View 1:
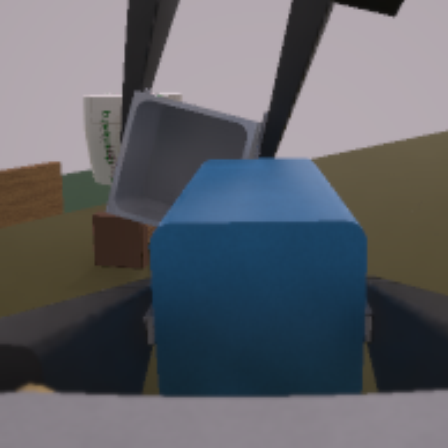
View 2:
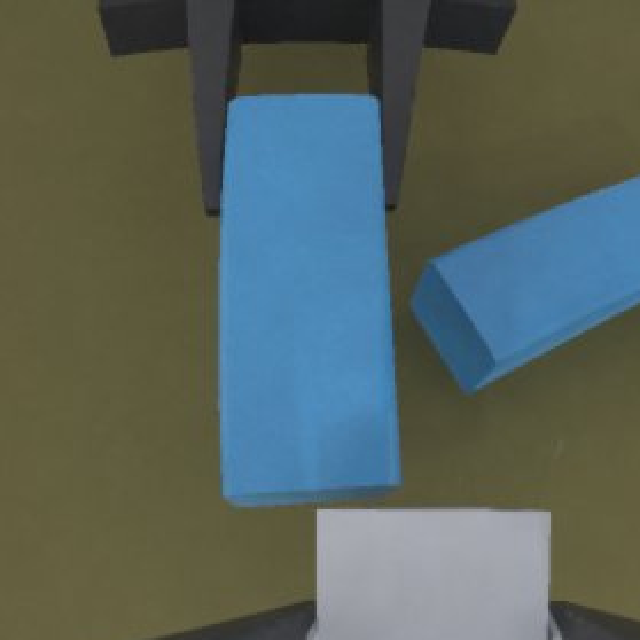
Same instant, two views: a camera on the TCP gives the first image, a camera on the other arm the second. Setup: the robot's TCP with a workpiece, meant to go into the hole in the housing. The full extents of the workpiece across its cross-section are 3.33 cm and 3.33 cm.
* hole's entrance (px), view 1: (179, 167)
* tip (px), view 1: (258, 216)
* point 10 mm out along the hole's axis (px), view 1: (172, 169)
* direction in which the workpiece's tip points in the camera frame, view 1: [-0.01, -0.19, 0.98]
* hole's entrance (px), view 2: (438, 509)
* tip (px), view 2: (311, 496)
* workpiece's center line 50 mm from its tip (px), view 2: (302, 269)
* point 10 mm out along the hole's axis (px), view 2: (438, 455)
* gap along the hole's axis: 2.3 mm
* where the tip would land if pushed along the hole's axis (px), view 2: (311, 508)
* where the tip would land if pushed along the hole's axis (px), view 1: (259, 215)

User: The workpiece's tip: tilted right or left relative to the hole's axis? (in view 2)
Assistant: right

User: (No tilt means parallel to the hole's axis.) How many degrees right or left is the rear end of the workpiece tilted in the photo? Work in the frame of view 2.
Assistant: 4.3° left.

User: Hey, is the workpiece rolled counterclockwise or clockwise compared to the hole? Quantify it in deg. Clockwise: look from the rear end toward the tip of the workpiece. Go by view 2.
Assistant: counterclockwise, 15.6°

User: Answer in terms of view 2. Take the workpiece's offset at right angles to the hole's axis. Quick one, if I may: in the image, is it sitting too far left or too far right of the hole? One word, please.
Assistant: left

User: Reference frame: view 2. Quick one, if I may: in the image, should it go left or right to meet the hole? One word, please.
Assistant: right

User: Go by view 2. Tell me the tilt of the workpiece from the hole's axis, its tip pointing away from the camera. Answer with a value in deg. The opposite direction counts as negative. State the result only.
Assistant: -3.6

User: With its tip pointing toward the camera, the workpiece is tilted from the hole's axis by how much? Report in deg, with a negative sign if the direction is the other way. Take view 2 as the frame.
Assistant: 3.6

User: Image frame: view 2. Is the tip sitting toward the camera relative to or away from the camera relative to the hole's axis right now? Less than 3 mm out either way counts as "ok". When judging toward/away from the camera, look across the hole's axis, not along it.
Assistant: away

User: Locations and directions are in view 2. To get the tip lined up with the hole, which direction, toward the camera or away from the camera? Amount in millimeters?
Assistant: toward, 11.3 mm
